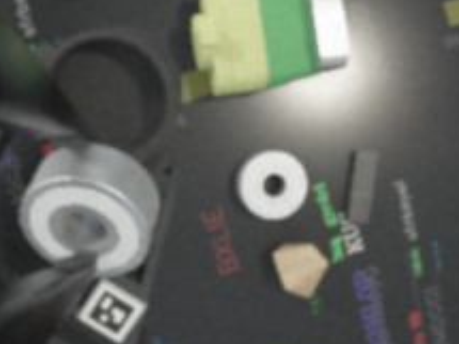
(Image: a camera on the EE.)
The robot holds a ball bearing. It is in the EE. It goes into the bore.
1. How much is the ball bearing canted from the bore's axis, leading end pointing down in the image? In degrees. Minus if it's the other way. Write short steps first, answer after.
Leading end at (96, 195)
10 mm back along its center line: (87, 219)
If it were straight, that would be at (88, 206)
The difference has a component of 13.4 px down in the image
At about 3.47 px/mm, that's 13.4 / 3.47 = 3.9 mm
Its tail end leans asin(3.9 / 10) = 23° that way, so its leading end points up in the image
So: -23
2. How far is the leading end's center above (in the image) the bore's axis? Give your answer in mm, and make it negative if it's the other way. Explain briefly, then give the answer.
Leading end at (96, 195), bore at (103, 101)
Gap along the axis ≈ 13.1 mm
Pushed straight in, it lands at (105, 182)
Its miss has a component of 81.4 px down in the image
Scale that way ≈ 3.24 px/mm
Offset = 81.4 / 3.24 = 25.1 mm
So: -25.1
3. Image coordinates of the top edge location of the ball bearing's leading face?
(86, 143)
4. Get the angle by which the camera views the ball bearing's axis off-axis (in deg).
44°
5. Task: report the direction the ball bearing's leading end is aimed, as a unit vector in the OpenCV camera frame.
[0.14, -0.62, 0.77]
